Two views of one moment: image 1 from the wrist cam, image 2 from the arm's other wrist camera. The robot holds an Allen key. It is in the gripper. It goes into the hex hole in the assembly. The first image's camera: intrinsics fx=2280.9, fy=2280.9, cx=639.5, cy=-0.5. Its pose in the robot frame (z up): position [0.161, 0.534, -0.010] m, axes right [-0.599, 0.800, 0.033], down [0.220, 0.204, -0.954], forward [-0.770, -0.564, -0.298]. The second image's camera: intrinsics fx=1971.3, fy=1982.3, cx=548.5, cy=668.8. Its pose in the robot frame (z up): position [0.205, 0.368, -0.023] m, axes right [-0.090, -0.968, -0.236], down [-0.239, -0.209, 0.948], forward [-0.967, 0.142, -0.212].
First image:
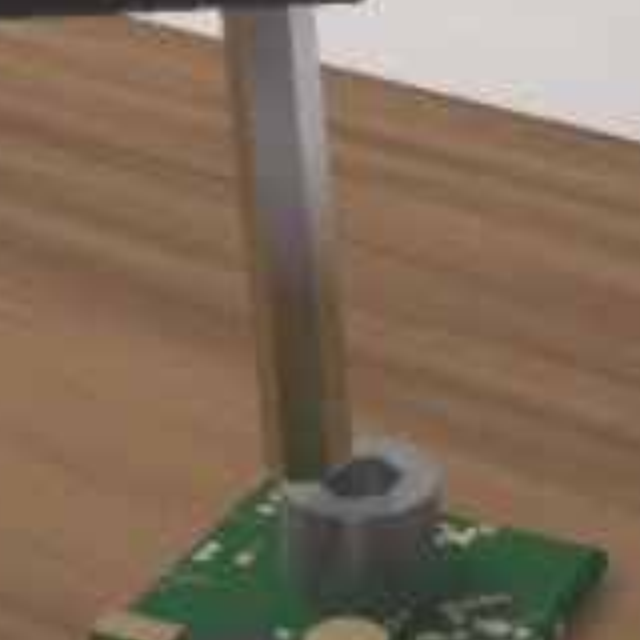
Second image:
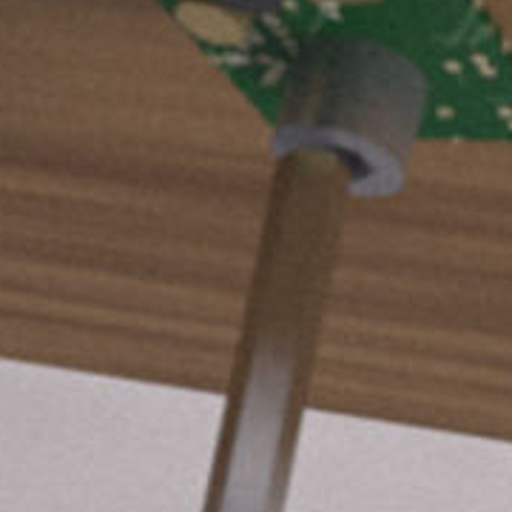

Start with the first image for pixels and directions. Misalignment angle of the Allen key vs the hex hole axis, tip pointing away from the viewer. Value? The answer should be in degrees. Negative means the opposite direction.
-2
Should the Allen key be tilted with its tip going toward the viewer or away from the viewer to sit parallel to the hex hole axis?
away
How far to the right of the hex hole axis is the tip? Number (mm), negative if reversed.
-4
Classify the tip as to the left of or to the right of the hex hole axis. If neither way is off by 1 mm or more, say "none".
left
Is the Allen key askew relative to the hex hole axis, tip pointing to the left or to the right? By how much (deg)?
right, 4°
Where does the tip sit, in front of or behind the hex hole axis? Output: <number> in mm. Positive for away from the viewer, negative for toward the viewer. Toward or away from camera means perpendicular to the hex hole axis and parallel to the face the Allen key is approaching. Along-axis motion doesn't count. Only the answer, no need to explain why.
-4
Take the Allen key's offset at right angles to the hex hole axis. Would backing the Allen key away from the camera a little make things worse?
No
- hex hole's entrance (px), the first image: [359, 476]
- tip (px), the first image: [310, 468]
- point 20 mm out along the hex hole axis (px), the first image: [358, 244]
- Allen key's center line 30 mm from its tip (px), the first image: [275, 97]
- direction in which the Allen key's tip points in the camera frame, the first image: [0.05, 0.96, 0.27]
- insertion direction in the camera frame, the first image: [-0.03, 0.95, 0.30]
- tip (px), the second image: [315, 162]
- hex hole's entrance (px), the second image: [337, 161]
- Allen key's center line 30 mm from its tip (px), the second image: [249, 480]
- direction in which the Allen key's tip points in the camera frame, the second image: [0.16, -0.96, 0.24]
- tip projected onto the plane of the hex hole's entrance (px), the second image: [324, 130]
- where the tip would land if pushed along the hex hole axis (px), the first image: [310, 504]
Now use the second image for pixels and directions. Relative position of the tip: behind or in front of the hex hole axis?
in front
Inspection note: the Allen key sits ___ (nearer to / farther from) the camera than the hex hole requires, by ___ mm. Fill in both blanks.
Nearer to, 5 mm
